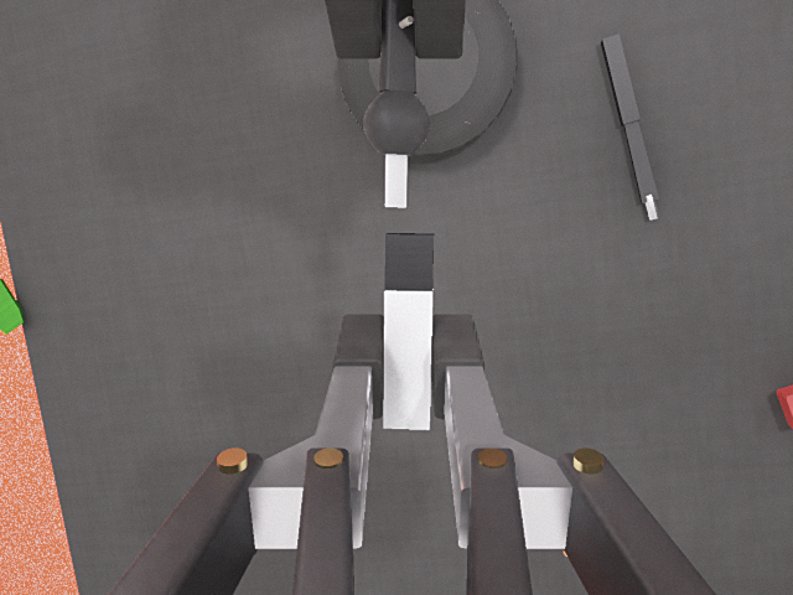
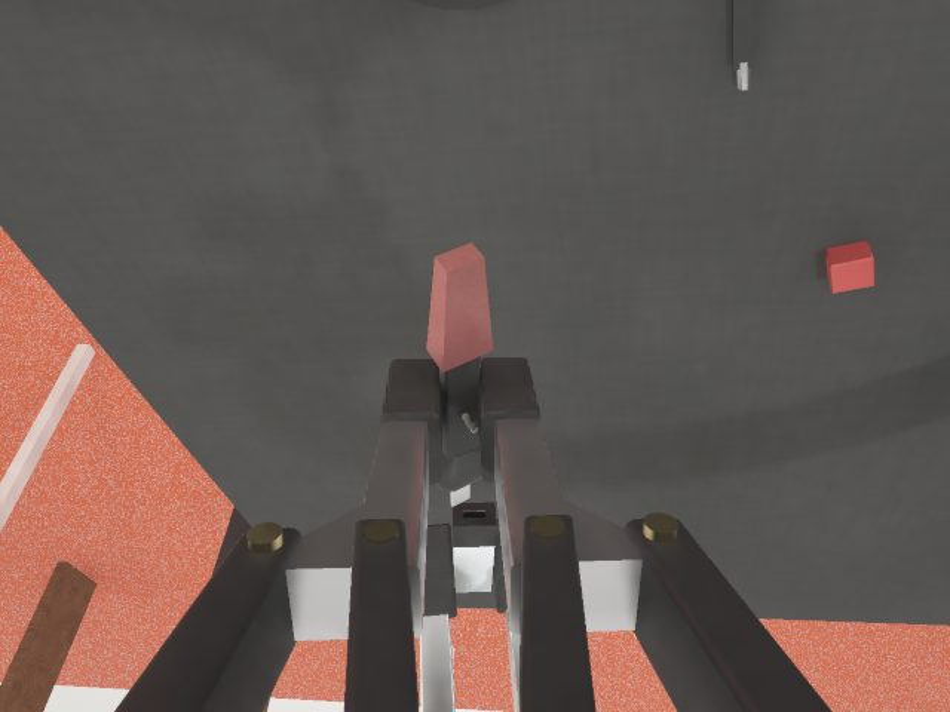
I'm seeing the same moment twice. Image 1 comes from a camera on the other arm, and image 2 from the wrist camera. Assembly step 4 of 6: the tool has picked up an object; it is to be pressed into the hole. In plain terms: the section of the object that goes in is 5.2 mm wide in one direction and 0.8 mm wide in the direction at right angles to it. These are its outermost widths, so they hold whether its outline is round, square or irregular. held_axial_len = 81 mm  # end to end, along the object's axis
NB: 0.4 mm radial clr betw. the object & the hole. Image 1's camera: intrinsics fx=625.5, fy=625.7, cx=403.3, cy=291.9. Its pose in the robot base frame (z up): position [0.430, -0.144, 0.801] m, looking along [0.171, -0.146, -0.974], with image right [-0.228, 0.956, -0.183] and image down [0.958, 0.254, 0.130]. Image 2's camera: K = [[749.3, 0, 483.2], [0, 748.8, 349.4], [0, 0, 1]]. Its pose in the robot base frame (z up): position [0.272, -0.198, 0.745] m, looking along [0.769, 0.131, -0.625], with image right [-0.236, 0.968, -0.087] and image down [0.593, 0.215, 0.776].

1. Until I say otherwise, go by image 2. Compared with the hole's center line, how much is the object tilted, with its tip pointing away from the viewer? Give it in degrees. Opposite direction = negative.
-1
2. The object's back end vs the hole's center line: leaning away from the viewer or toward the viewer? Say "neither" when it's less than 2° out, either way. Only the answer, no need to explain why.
neither
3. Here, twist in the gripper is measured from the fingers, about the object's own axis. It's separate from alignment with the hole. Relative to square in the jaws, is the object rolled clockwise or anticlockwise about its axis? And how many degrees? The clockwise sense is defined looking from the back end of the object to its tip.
28° anticlockwise
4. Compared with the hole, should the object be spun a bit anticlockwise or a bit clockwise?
clockwise
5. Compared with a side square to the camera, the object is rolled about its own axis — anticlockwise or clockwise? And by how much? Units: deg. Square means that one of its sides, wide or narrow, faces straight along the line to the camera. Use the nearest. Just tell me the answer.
29° anticlockwise
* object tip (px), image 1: [395, 207]
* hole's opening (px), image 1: [410, 234]
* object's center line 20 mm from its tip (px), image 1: [397, 116]
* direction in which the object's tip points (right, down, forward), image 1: [-0.02, 0.99, 0.12]
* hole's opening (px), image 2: [474, 514]
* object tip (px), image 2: [460, 501]
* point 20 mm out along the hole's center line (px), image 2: [475, 475]
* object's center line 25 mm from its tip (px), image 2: [460, 446]
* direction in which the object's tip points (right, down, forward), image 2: [-0.02, 0.64, 0.77]
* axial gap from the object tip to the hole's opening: 6 mm
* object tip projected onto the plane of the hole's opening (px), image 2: [460, 512]
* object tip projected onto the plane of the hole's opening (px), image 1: [395, 233]
